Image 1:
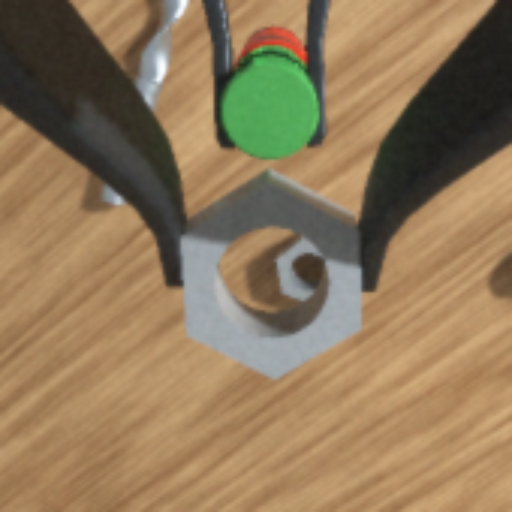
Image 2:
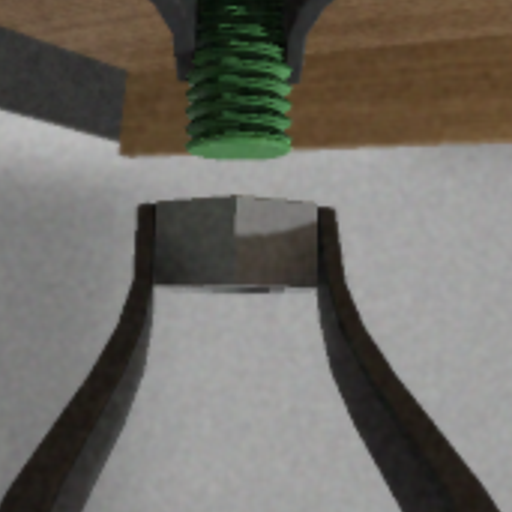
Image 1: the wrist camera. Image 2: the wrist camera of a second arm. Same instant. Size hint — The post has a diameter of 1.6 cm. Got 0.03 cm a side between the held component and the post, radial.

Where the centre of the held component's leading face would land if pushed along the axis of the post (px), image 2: (236, 176)
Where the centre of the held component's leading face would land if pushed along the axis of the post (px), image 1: (272, 252)
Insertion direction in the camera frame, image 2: [0.01, -0.99, 0.13]
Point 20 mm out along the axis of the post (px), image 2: (236, 290)

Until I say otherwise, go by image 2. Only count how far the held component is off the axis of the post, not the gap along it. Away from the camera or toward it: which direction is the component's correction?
Toward the camera.

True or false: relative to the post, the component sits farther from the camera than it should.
True
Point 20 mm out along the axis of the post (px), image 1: (268, 129)
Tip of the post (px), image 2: (238, 152)

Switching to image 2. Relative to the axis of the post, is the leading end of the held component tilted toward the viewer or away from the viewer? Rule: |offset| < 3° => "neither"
neither
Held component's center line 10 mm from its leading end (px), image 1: (272, 277)
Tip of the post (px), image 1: (269, 112)
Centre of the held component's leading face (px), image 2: (235, 208)
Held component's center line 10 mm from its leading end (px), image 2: (235, 268)
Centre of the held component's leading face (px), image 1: (272, 261)

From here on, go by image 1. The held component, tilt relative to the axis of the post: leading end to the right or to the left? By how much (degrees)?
0°
